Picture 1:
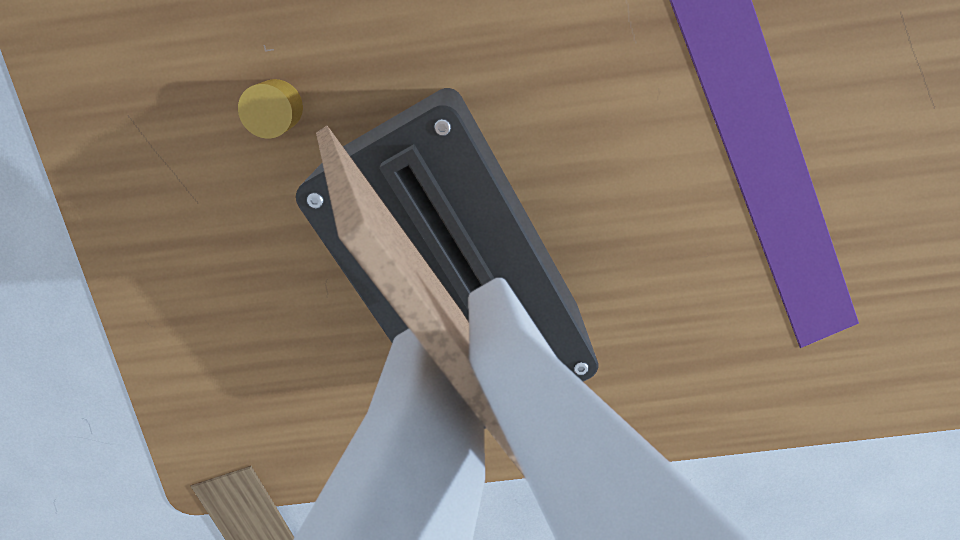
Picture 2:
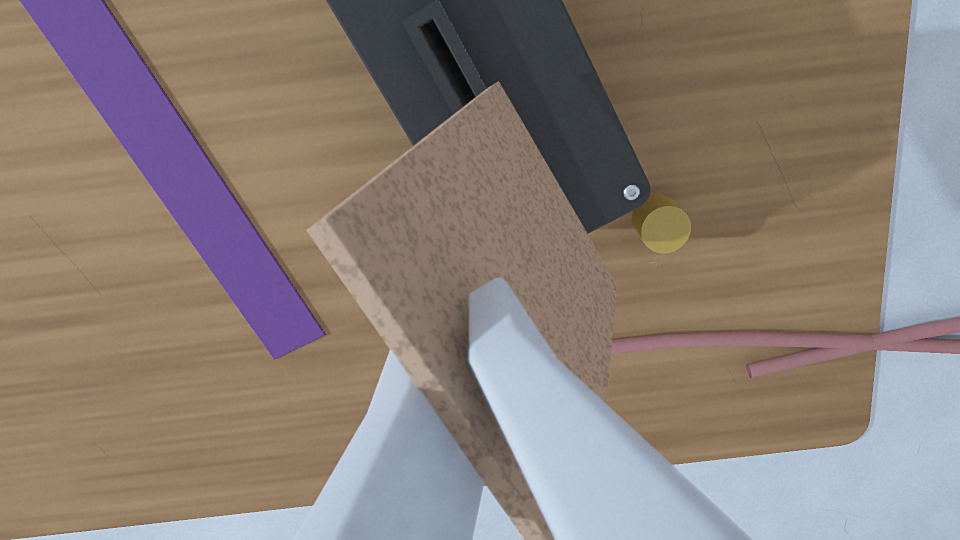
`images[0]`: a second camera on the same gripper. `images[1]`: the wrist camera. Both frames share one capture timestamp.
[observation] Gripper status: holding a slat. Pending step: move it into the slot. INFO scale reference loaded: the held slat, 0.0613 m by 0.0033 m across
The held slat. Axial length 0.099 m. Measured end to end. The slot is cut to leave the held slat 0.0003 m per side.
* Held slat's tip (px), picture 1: [393, 228]
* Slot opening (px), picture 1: [460, 264]
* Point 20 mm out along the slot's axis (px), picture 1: [459, 292]
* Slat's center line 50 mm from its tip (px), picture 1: [427, 291]
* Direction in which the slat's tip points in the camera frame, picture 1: [-0.25, -0.30, 0.92]
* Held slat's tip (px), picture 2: [555, 190]
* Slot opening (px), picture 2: [487, 134]
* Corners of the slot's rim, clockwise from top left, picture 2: [419, 27], [432, 18], [548, 229], [536, 236]
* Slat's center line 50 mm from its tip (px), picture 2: [522, 269]
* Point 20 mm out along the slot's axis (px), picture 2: [489, 149]
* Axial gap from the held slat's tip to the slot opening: 7.5 mm
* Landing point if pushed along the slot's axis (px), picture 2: [551, 183]
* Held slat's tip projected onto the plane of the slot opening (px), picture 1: [396, 219]
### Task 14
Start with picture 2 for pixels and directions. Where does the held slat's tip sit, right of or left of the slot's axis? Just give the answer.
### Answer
Right
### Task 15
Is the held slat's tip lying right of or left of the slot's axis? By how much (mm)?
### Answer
Right, 17.2 mm
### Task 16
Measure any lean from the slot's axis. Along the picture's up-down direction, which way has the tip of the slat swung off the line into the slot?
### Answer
Upward
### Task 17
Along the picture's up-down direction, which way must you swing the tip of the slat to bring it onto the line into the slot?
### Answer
Downward
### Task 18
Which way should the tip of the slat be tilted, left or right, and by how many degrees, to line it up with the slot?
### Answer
Left, 14 degrees
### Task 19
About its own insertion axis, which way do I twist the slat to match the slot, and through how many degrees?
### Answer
Clockwise, through 3 degrees.
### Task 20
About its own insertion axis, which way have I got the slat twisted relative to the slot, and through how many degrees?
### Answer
Counterclockwise, through 3 degrees.
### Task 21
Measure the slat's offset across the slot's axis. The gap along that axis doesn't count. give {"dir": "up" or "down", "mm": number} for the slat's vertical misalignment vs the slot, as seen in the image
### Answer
{"dir": "down", "mm": 13.1}
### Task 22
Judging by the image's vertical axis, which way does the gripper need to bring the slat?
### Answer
Up
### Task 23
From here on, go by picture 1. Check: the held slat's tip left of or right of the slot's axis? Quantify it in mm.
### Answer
Left, 19.4 mm
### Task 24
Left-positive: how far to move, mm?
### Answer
-19.4 mm
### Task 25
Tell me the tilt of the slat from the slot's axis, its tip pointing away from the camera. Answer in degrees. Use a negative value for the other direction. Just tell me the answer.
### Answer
+6
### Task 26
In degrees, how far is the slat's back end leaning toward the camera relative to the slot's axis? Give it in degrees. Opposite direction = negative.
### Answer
+6
